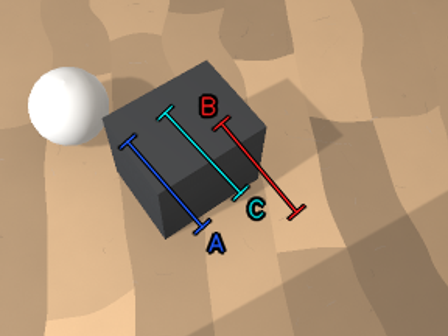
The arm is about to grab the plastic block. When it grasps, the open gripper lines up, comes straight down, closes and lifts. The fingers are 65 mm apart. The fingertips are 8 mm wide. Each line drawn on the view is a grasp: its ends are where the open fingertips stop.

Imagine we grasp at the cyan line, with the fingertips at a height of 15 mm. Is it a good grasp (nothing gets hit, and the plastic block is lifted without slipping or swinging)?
Yes.
